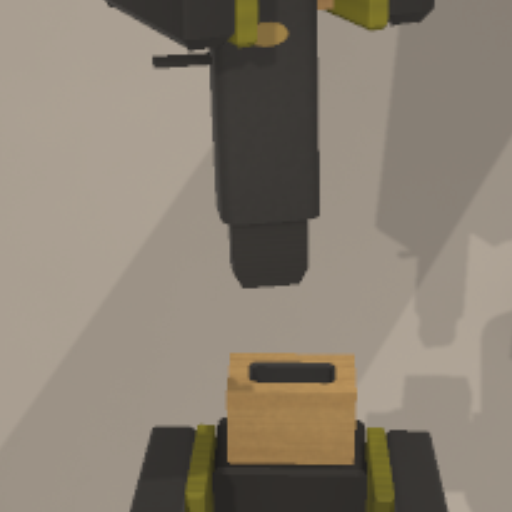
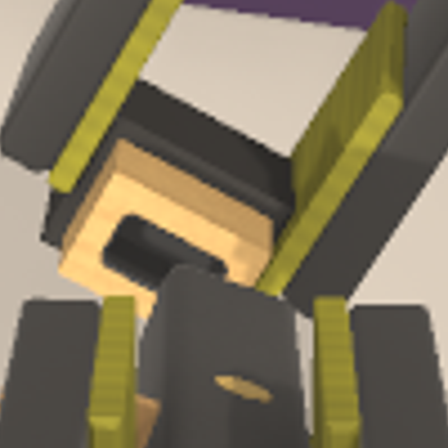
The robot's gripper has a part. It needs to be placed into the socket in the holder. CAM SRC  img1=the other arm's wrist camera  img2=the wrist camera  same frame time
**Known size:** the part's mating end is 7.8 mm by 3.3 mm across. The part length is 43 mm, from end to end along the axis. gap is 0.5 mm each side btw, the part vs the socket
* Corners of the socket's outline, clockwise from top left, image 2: [128, 214], [227, 267], [199, 312], [101, 260]
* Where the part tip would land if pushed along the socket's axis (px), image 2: [216, 237]
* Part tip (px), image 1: [269, 282]

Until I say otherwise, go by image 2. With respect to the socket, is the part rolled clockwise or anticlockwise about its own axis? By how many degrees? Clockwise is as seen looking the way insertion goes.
9° anticlockwise

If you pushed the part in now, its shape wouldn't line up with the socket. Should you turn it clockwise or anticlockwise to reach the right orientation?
Turn it clockwise.
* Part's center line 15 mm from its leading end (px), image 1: [265, 140]

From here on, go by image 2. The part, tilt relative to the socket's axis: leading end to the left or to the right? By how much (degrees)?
2° left

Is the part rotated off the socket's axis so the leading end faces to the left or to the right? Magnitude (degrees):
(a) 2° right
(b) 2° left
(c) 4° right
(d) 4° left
b
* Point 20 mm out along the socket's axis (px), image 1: [295, 199]
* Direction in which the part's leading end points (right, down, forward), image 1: [0.03, 0.87, 0.49]
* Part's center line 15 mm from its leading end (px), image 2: [218, 372]
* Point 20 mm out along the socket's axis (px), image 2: [156, 356]
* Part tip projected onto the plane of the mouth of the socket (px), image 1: [268, 388]
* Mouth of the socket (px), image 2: [164, 263]

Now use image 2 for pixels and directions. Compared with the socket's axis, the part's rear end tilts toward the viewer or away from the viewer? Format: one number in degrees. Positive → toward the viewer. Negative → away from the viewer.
-2

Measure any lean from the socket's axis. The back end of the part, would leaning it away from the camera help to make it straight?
No
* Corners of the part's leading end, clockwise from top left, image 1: [239, 279], [296, 275], [299, 284], [242, 288]

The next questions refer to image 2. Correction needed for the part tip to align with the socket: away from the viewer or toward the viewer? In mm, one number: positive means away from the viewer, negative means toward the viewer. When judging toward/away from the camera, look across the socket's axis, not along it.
2
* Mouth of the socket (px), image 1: [292, 372]
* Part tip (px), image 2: [214, 291]
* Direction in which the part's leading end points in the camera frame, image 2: [0.01, -0.39, 0.92]

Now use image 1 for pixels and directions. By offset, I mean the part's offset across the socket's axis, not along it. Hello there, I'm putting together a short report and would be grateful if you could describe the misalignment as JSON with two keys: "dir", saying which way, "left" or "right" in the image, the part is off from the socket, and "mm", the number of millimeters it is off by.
{"dir": "left", "mm": 3}
